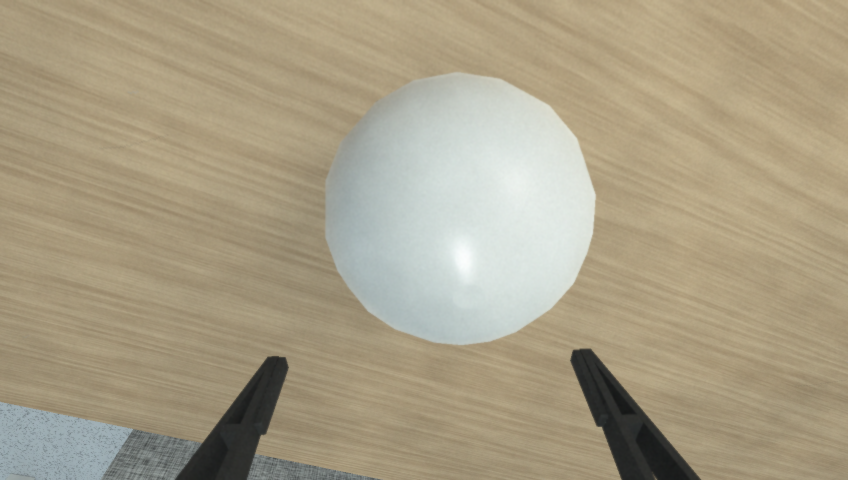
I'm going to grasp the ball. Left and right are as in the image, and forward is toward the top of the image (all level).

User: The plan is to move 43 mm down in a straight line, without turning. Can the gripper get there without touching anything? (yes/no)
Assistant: yes
